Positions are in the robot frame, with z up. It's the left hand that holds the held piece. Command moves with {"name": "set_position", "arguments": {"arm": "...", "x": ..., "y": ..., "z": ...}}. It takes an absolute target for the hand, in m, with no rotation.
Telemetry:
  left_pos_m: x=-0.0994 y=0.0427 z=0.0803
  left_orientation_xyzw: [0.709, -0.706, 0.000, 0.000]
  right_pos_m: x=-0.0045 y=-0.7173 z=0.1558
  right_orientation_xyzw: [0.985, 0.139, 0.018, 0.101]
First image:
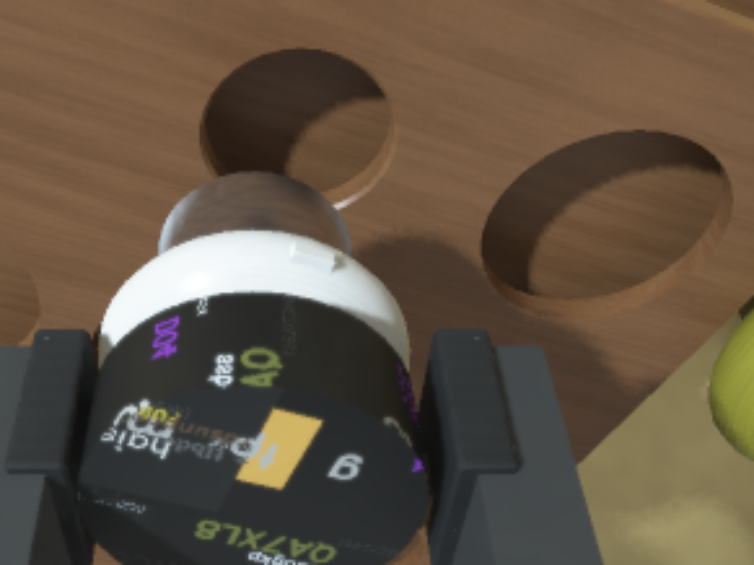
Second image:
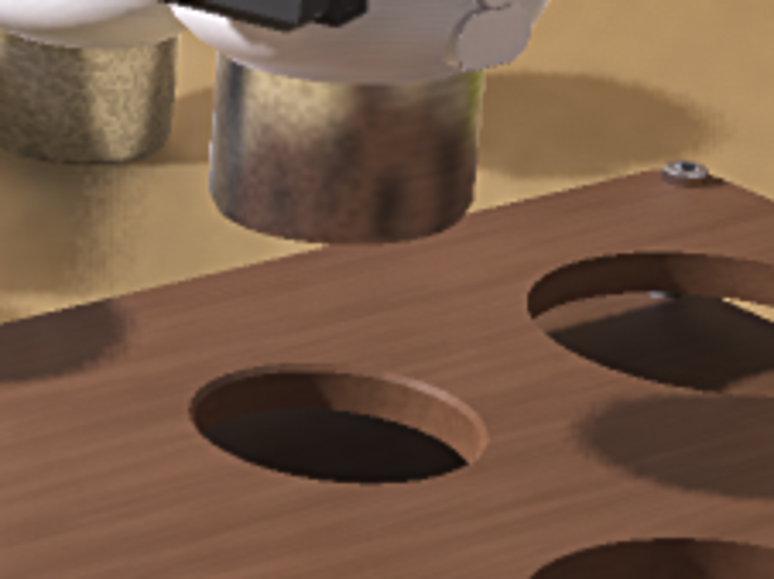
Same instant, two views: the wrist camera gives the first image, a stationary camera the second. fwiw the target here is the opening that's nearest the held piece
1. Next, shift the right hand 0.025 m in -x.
{"name": "set_position", "arguments": {"arm": "right", "x": -0.0295, "y": -0.7173, "z": 0.1558}}
